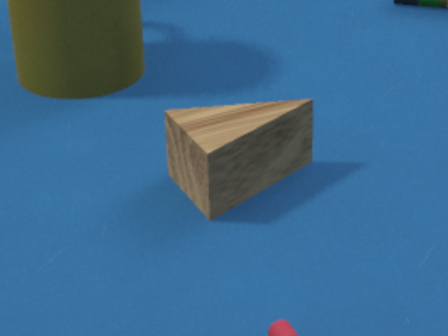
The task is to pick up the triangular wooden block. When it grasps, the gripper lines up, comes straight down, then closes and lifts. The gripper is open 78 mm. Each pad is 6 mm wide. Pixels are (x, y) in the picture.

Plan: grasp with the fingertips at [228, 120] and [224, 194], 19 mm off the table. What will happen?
It's held firmly, and lifts cleanly.
